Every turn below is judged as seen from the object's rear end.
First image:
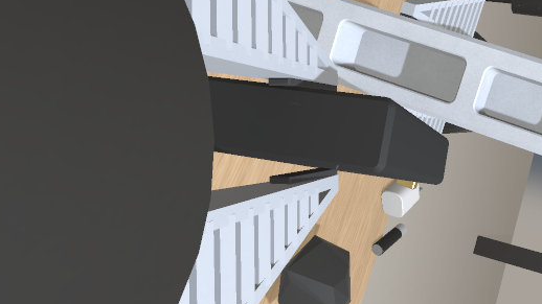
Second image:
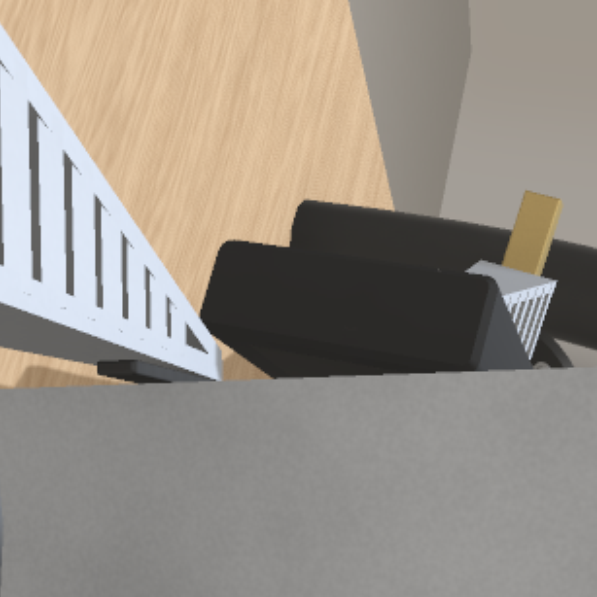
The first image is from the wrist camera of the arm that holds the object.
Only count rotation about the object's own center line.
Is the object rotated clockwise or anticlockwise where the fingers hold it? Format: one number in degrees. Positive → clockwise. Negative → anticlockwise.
7
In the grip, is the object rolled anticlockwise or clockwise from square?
clockwise
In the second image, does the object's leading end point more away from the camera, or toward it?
toward
